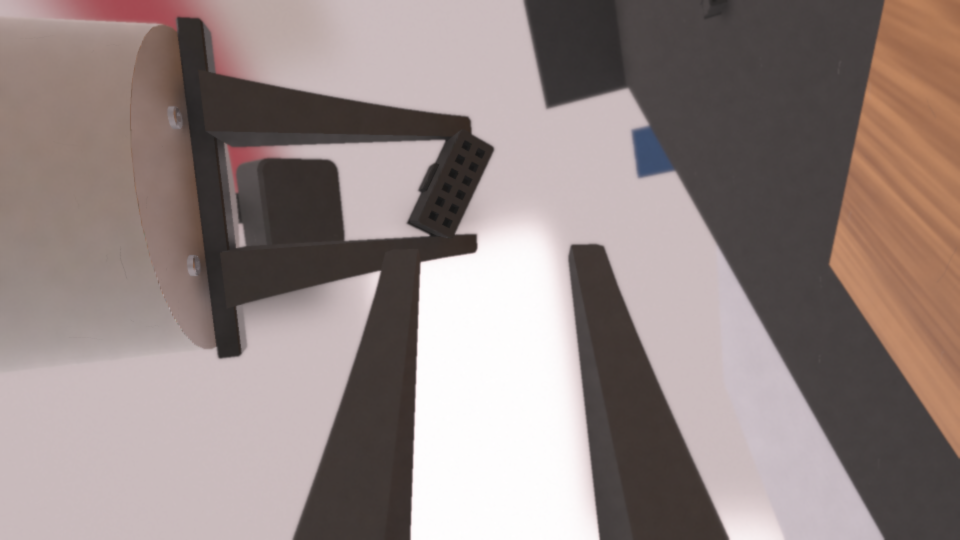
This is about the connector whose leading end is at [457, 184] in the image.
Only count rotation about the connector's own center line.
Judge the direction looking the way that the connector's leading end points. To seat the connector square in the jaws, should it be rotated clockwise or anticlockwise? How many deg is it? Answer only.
29 degrees clockwise
